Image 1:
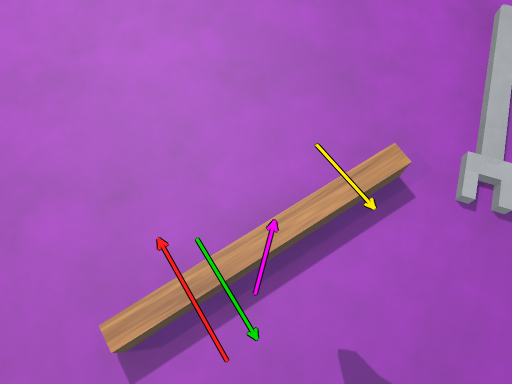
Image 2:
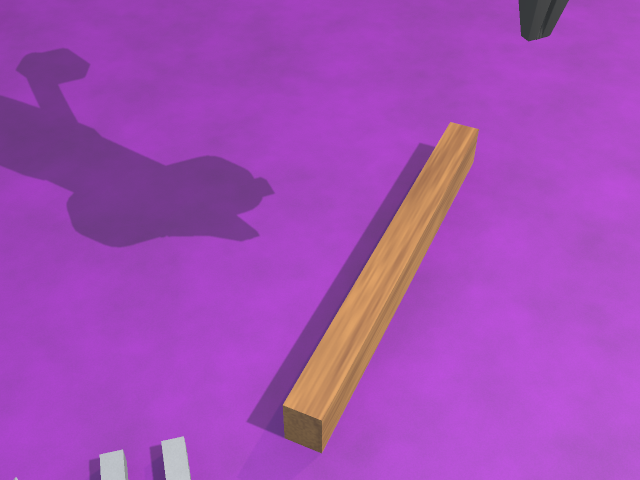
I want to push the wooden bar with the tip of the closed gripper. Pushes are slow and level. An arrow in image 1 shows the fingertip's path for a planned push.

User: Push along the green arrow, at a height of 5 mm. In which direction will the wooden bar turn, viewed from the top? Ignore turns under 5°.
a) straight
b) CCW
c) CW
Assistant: b
